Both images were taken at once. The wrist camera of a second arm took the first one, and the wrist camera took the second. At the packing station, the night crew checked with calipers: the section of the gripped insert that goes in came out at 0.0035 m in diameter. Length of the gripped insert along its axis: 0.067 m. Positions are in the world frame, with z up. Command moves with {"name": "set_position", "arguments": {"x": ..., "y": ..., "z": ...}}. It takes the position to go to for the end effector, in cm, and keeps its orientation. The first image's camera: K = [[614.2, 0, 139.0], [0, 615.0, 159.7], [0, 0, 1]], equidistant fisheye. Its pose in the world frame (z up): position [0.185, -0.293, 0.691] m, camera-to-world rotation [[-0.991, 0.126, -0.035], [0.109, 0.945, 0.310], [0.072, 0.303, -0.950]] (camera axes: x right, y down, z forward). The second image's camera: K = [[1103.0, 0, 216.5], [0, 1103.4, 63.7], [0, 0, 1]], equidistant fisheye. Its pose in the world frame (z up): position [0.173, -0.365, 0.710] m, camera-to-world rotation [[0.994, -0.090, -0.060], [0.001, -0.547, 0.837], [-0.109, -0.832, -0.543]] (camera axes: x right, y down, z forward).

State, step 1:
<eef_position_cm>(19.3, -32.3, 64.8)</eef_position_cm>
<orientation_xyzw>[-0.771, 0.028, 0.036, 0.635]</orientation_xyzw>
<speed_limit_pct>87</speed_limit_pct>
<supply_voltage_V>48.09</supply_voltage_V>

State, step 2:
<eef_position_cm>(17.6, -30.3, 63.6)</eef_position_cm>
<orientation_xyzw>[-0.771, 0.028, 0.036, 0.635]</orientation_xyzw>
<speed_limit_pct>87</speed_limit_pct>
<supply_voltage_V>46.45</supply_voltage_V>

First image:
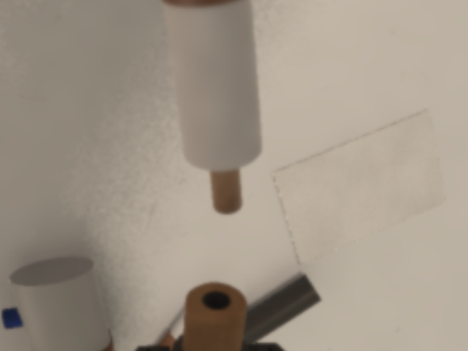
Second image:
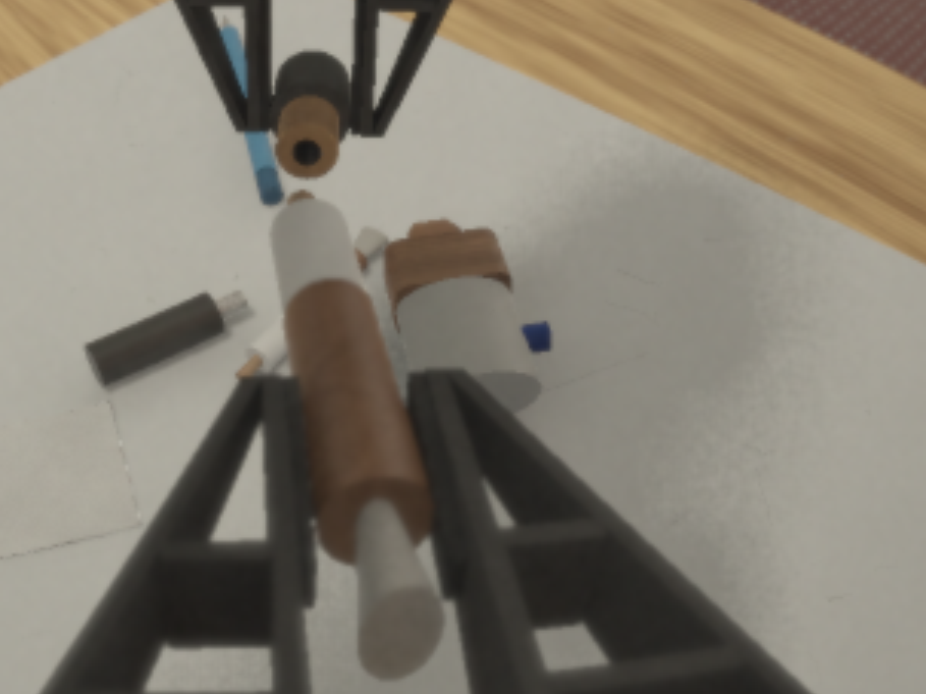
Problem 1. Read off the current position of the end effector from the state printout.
(17.6, -30.3, 63.6)
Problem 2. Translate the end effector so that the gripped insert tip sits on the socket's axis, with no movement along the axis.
{"name": "set_position", "arguments": {"x": 17.6, "y": -30.3, "z": 63.4}}
